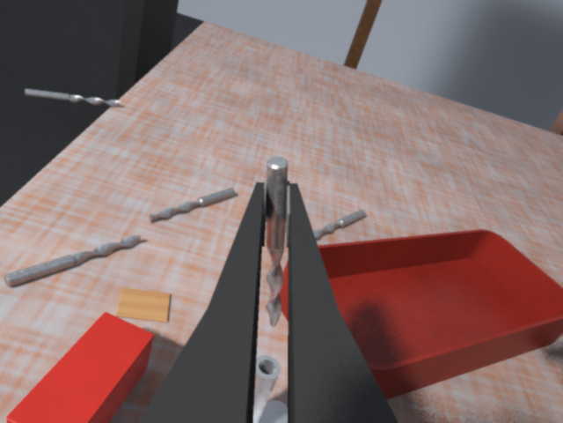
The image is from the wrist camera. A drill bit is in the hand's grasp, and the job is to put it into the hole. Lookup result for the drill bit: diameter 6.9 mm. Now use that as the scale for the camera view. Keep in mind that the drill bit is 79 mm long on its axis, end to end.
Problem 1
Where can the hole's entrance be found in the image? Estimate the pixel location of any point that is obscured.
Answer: (267, 367)
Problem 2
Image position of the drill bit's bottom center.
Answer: (273, 320)
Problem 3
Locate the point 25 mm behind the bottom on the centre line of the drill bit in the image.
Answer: (274, 279)
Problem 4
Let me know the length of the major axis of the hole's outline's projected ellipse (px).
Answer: 18
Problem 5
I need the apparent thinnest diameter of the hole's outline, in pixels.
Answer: 14
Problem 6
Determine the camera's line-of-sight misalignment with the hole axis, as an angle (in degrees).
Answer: 40
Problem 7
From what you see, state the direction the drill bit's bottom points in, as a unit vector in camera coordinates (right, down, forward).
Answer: [-0.03, 0.78, 0.62]
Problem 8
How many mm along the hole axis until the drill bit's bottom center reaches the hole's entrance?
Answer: 11.0 mm
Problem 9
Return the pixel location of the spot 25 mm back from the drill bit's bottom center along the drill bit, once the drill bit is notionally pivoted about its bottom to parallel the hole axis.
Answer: (290, 277)
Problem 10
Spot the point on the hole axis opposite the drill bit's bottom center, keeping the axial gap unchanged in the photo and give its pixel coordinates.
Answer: (274, 349)
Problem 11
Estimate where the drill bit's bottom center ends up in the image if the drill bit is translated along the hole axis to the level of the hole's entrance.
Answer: (266, 337)
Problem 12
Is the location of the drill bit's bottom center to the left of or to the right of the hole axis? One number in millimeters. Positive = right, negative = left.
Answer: -5.0
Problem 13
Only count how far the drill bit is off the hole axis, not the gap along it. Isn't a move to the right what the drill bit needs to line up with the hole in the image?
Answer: Yes
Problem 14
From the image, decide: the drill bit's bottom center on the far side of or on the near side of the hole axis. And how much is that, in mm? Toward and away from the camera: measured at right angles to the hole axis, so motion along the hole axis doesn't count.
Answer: 14.3 mm to the far side
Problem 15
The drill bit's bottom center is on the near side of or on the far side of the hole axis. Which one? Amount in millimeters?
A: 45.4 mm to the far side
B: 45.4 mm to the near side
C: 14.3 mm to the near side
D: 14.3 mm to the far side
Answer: D
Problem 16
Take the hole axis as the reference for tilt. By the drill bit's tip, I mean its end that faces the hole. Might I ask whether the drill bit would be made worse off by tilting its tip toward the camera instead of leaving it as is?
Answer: No
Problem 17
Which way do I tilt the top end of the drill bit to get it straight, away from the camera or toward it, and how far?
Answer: Away from the camera, 9 degrees
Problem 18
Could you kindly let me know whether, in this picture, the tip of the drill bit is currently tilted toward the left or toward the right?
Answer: The tip is tilted toward the right.
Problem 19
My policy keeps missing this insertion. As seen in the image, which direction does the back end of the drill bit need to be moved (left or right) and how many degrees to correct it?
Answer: Right, 13 degrees
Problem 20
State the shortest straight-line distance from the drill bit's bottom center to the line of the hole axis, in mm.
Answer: 15.1
